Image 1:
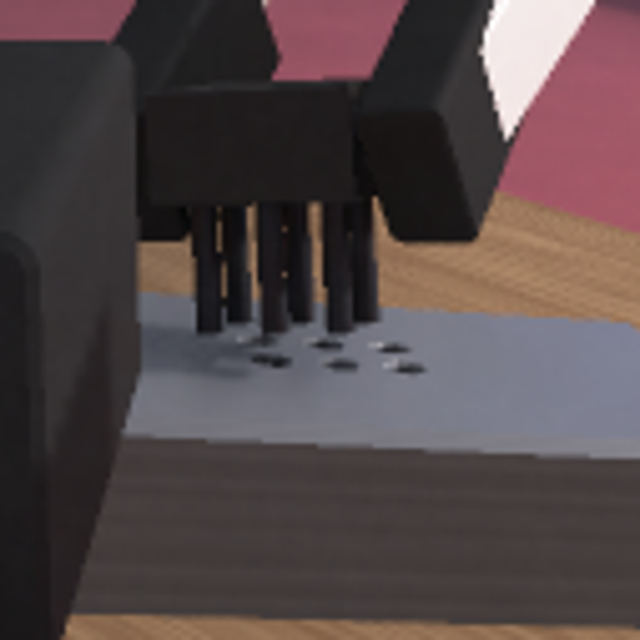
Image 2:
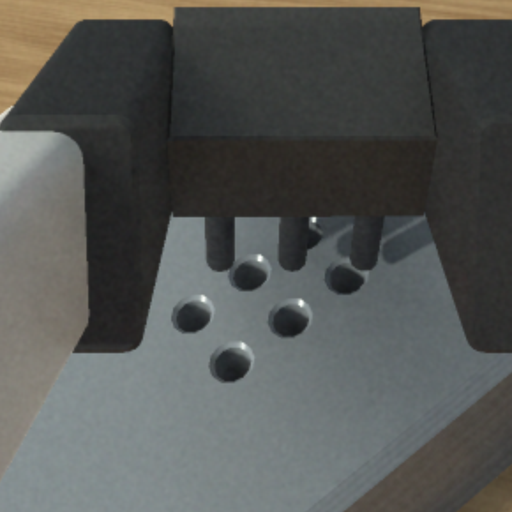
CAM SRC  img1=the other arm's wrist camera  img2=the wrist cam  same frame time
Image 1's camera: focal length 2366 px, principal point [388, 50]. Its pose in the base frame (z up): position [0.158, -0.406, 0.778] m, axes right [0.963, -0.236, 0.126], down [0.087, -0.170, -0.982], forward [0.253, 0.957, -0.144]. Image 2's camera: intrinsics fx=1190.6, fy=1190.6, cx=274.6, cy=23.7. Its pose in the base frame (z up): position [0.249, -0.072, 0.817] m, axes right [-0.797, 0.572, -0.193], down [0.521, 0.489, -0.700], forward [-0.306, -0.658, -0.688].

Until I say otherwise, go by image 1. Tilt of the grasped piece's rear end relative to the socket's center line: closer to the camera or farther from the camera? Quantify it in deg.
7 degrees farther
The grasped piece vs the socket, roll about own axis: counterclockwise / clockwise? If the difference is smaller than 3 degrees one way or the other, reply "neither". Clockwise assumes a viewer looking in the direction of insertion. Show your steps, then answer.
Across its lower end, its midline runs from [217, 327] to [362, 327]
Matched to the socket, that would run from [210, 334] to [365, 320]
So it's rolled about 35° clockwise
So: clockwise
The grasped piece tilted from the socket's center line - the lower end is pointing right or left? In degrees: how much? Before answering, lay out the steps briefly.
Lower end at [289, 327]
20 mm back along its center line: [279, 153]
If it were straight, that would be at [310, 157]
The difference has a component of 31.8 px left
At about 8.76 px/mm, that's 31.8 / 8.76 = 3.6 mm
Its rear end leans asin(3.6 / 20) = 10° that way, so its lower end points right
So: 10 degrees right
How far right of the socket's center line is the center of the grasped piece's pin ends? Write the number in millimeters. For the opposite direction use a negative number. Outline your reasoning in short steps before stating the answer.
Lower end at [289, 327], socket at [331, 353]
Gap along the axis ≈ 3.7 mm
Pushed straight in, it lands at [285, 358]
Its miss has a component of 45.0 px left
Scale that way ≈ 8.62 px/mm
Offset = 45.0 / 8.62 = 5.2 mm
So: -5.2
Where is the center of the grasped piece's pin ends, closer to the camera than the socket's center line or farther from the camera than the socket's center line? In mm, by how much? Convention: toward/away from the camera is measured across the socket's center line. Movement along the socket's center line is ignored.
4.4 mm closer
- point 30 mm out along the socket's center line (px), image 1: [363, 102]
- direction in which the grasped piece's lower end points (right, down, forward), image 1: [0.06, 1.00, 0.02]
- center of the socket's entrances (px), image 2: [269, 295]
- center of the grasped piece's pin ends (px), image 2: [291, 228]
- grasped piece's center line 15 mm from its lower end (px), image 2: [295, 149]
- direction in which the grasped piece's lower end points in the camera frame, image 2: [-0.02, 0.68, 0.73]
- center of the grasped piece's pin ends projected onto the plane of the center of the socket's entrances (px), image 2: [297, 247]
